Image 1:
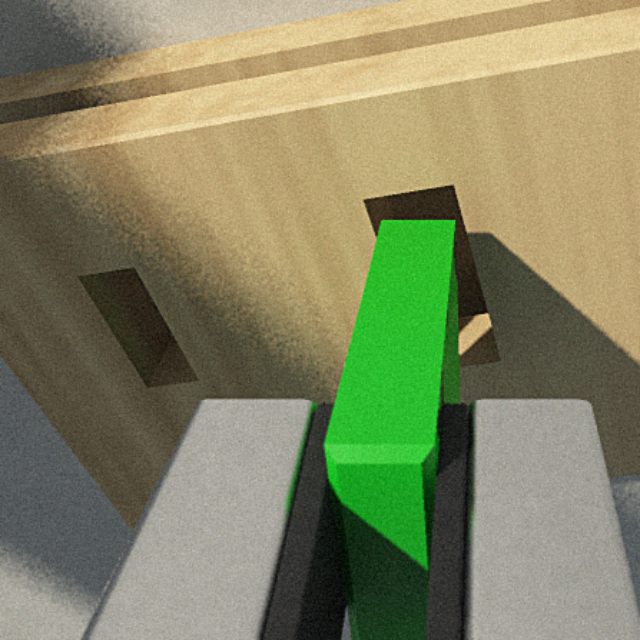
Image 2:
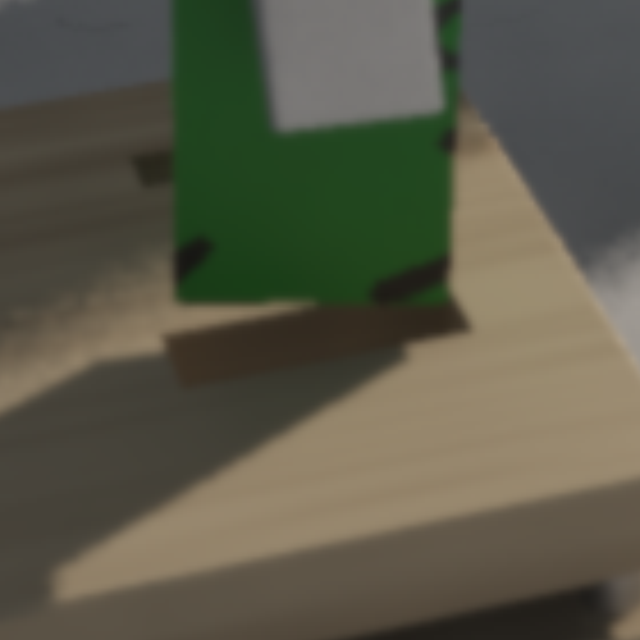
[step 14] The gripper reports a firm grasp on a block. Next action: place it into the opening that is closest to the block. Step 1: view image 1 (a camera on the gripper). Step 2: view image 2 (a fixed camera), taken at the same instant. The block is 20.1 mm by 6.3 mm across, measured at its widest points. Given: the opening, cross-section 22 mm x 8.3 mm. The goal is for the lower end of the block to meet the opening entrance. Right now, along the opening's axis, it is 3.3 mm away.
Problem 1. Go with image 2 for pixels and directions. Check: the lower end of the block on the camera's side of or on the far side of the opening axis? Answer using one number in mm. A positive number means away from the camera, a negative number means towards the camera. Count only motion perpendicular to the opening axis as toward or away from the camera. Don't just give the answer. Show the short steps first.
Image 2: leading end at (311, 288), opening at (317, 333)
Image 1: leading end at (424, 310), opening at (437, 286)
Let g be the gap along the axis, d the offset away from image 2's camera, and s the offset to the right in image 2
s ≈ -0.1 mm
In image 2 it looks 3.4 mm out along the axis: 0.86 g + 0.51 d = 3.4
In image 1 it looks -1.0 mm across the axis (right is positive): -0.99 d - 0.12 s = -1.0
Solving: g = 3.3 mm, d = 1.0 mm
=> 1.0
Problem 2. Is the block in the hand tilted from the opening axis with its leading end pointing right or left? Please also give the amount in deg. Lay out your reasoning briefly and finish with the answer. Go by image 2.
Leading end at (311, 288)
10 mm back along its center line: (313, 169)
If it were straight, that would be at (299, 169)
The difference has a component of 13.9 px right
At about 13.85 px/mm, that's 13.9 / 13.85 = 1.0 mm
Its back end leans asin(1.0 / 10) = 6° that way, so its leading end points left
=> 6° left
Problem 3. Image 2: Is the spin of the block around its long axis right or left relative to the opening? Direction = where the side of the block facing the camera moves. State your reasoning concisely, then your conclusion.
Across its leading end, its midline runs from (184, 289) to (436, 287)
Matched to the opening, that would run from (186, 301) to (432, 275)
So it's rolled about 11° left
=> left
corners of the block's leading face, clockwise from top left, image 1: (391, 223), (447, 223), (453, 387), (403, 387)
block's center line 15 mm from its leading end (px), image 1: (408, 425)
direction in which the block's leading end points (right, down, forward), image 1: [0.00, -0.48, 0.88]
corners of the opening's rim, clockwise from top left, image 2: (159, 334), (445, 279), (475, 331), (182, 389)
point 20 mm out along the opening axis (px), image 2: (293, 93)
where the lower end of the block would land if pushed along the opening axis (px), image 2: (315, 326)
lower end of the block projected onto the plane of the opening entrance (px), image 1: (426, 287)
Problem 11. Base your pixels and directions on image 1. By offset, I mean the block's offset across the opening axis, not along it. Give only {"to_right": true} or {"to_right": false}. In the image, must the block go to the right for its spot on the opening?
{"to_right": true}
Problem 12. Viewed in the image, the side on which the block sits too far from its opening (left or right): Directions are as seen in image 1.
Left
